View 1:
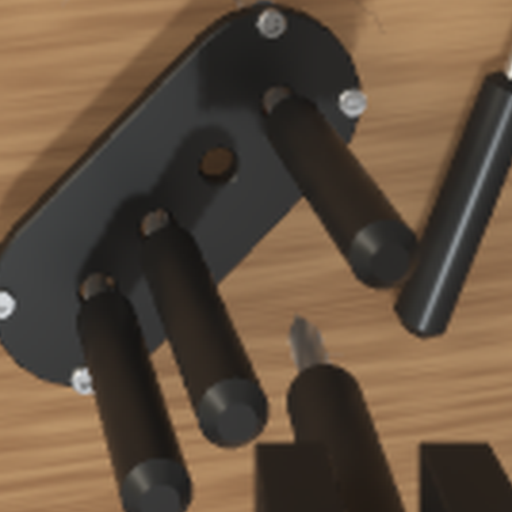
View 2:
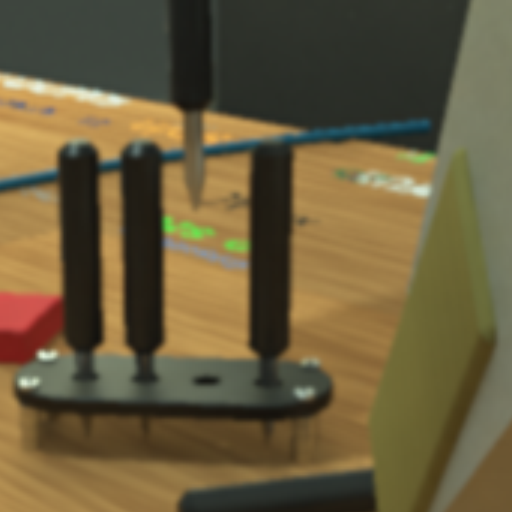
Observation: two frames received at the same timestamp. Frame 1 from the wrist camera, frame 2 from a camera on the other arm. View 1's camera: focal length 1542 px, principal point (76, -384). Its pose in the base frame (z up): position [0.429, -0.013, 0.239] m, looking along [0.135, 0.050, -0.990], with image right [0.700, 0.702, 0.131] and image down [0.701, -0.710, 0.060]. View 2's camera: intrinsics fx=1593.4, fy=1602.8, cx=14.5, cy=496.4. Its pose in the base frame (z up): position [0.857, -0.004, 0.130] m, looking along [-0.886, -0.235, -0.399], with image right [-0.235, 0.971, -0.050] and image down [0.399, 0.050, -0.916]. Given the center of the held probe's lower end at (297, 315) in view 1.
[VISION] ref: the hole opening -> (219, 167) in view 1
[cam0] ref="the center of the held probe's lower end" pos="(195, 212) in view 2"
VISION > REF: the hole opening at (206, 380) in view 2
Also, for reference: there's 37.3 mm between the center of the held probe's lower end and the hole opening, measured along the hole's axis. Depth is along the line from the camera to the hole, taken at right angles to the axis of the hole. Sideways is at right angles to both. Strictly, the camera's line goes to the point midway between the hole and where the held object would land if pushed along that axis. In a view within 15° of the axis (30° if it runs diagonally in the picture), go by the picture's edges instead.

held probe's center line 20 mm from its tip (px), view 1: (322, 394)

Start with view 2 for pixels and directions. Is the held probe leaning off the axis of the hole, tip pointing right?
yes

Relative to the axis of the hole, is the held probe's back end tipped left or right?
left

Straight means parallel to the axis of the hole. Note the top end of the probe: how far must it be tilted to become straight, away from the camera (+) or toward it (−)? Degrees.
-8°

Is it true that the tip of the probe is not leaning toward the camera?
No
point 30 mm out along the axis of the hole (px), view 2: (206, 242)
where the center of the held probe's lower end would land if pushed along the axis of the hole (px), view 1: (231, 191)
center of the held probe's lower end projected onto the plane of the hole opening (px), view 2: (196, 386)
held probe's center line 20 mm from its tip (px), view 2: (192, 111)
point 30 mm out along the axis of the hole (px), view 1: (269, 260)

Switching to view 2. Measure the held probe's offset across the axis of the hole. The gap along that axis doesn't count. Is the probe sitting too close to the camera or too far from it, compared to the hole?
Too close
